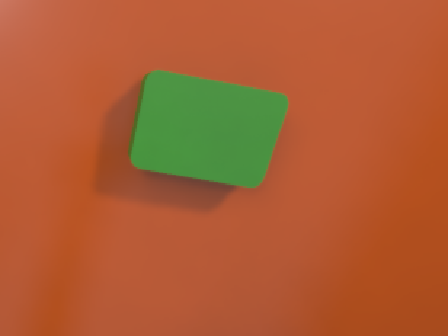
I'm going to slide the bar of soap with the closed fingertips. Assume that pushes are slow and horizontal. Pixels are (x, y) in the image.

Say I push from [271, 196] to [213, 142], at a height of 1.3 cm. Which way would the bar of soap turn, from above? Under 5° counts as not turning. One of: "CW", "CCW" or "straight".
straight
